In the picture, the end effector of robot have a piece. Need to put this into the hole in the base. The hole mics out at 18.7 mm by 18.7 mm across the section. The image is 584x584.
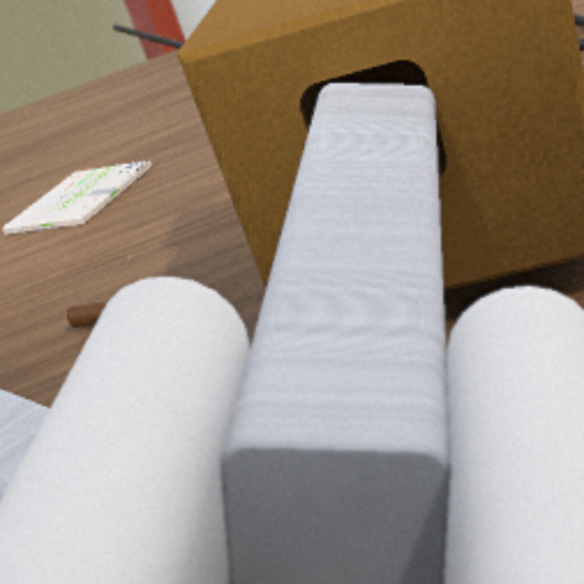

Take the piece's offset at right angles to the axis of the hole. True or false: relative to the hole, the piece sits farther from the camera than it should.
True
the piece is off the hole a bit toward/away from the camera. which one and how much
away, 0.8 mm
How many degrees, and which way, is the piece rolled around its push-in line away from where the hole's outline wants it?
17° clockwise.
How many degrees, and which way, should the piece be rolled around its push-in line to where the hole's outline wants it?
17° counterclockwise.
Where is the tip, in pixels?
x=376, y=140
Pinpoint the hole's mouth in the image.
x=374, y=134
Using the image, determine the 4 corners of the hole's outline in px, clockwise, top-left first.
x=293, y=88, x=420, y=53, x=452, y=178, x=332, y=208
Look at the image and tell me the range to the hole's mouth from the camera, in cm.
15.8 cm
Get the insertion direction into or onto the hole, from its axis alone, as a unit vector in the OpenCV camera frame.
[0.02, -0.55, 0.83]
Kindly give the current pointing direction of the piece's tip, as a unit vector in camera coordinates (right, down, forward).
[0.02, -0.55, 0.83]
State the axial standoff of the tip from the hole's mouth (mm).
0.1 mm
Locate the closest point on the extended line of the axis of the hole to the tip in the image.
x=374, y=135
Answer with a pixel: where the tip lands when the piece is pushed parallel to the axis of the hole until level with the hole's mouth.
x=376, y=140
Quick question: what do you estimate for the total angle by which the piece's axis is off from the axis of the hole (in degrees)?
0°
